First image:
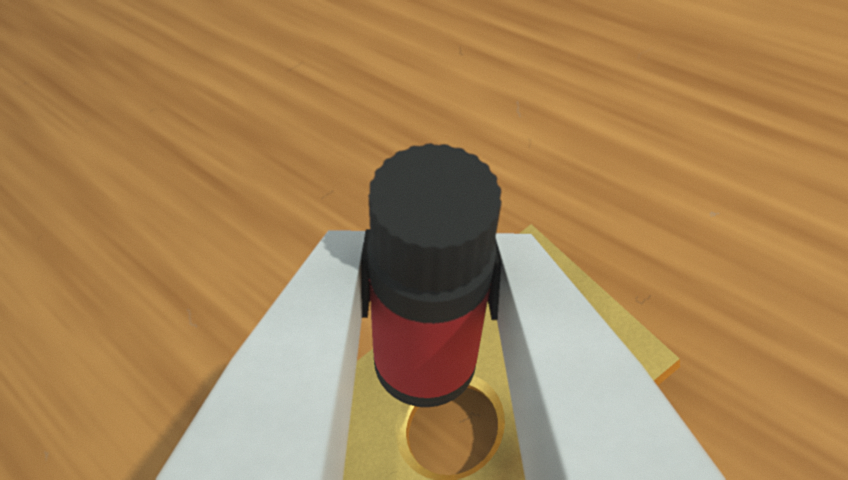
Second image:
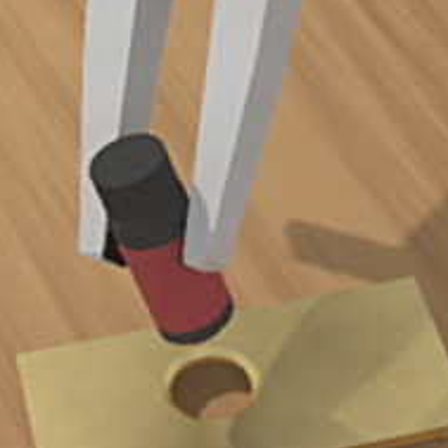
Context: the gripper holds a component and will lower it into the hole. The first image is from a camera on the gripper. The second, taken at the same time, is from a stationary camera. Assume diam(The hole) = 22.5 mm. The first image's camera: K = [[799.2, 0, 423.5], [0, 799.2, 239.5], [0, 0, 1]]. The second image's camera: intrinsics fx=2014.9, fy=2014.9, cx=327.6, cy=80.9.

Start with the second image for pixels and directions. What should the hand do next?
Tilt the component's tail end 17° to the right and 7° nearer to the camera, pivoting on its bottom. Move the component 3.1 mm to the right and 1.5 mm further from the camera. Then slide it straight in.
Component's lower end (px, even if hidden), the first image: [424, 363]
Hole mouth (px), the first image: [449, 424]
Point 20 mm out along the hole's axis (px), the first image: [424, 390]
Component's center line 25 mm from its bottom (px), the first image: [428, 302]
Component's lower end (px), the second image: [198, 321]
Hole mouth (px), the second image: [211, 383]
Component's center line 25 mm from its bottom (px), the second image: [167, 252]
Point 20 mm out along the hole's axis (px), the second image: [210, 335]
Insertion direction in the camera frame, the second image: [-0.03, 0.73, 0.68]
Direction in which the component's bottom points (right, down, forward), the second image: [0.27, 0.77, 0.58]
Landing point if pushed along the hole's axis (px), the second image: [199, 388]
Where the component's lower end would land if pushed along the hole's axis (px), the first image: [458, 413]
